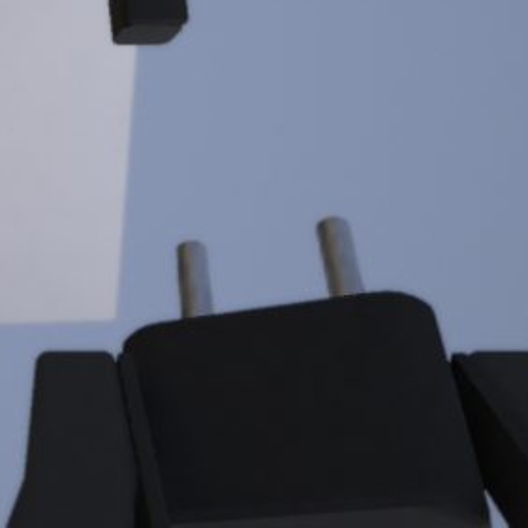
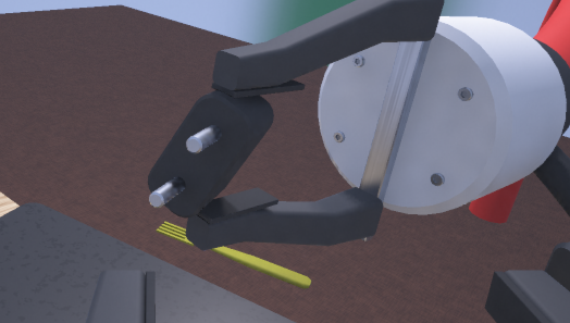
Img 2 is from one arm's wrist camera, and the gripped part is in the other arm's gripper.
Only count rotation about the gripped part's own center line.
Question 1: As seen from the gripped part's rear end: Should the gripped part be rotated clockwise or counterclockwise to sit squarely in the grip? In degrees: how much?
23° clockwise
